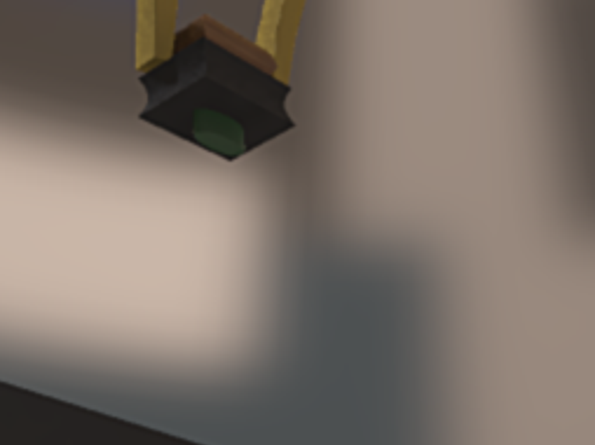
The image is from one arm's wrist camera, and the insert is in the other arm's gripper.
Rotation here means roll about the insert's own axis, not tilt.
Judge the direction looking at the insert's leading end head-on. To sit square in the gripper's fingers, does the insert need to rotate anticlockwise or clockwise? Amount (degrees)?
Anticlockwise, 16 degrees
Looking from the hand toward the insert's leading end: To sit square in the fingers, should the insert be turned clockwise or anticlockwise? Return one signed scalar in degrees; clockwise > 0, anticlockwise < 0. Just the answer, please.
+16
